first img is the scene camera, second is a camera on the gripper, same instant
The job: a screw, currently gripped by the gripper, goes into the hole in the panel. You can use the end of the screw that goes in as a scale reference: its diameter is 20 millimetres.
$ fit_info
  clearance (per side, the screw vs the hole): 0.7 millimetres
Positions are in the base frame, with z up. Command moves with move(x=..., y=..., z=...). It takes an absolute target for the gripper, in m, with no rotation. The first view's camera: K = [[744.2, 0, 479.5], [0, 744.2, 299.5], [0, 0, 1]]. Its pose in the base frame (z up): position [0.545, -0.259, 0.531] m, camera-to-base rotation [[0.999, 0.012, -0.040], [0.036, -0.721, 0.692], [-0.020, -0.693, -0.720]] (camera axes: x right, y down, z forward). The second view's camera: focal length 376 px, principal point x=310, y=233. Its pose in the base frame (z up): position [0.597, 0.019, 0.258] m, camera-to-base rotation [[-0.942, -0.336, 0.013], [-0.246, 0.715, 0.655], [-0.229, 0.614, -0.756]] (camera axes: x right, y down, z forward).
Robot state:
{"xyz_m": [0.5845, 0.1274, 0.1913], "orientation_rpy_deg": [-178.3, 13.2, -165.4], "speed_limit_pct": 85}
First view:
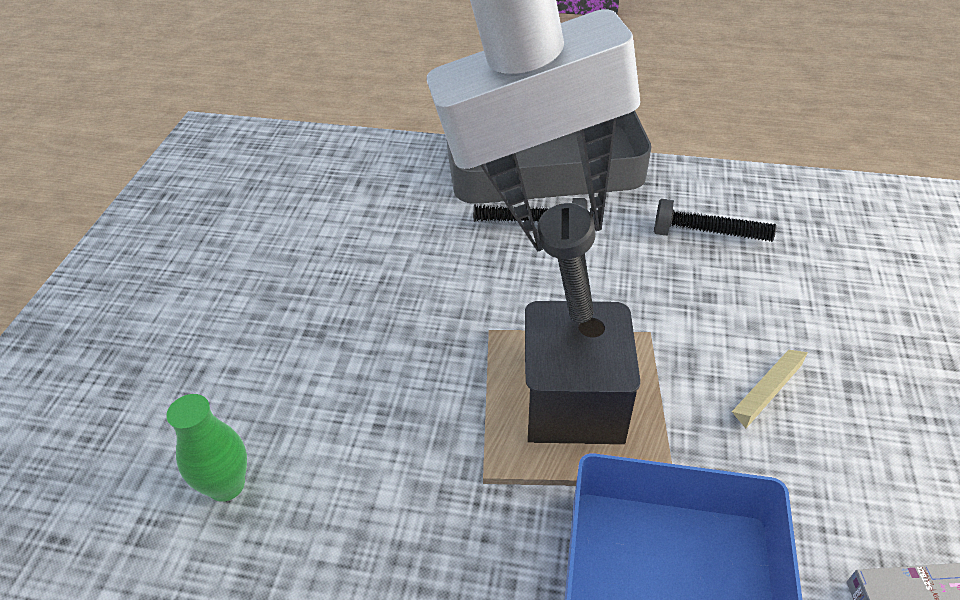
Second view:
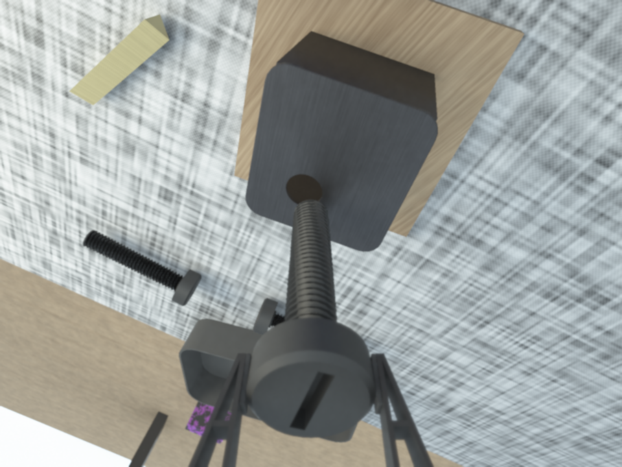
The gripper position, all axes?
[0.5845, 0.1274, 0.1913]
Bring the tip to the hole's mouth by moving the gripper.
move(x=0.5929, y=0.1198, z=0.1826)
